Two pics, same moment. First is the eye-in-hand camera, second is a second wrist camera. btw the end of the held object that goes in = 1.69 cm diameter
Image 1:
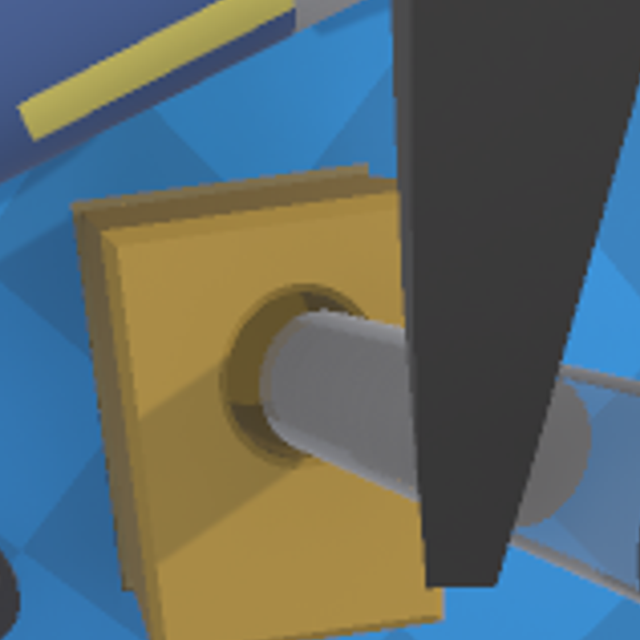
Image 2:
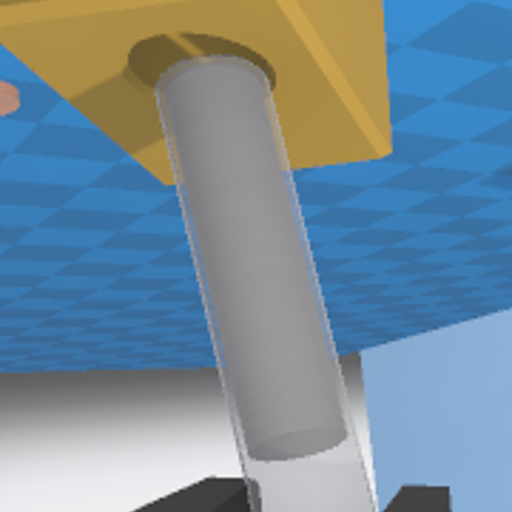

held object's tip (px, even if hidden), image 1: (315,381)
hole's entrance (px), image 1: (301,379)
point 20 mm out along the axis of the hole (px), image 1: (330,403)
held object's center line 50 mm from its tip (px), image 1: (487,439)
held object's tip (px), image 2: (211,83)
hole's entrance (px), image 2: (200,74)
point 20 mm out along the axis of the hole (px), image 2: (204,197)
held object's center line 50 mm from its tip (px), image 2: (284,386)
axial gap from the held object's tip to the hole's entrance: 1.6 mm
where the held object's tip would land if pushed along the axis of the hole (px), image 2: (211,74)
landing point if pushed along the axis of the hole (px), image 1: (313,379)
